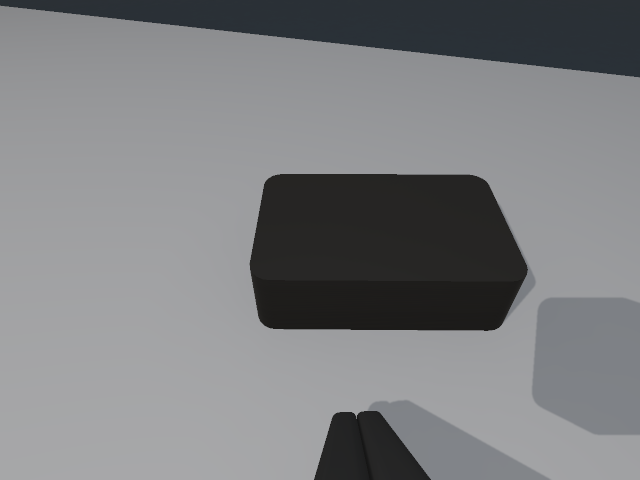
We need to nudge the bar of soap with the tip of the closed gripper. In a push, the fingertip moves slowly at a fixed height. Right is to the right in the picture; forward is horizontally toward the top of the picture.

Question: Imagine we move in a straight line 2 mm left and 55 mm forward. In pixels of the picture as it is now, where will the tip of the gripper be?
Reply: [340, 260]

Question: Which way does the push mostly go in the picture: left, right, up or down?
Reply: up

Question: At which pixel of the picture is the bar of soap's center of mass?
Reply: [378, 246]

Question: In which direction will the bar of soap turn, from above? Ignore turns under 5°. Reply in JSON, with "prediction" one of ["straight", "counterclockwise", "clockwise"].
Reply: {"prediction": "clockwise"}
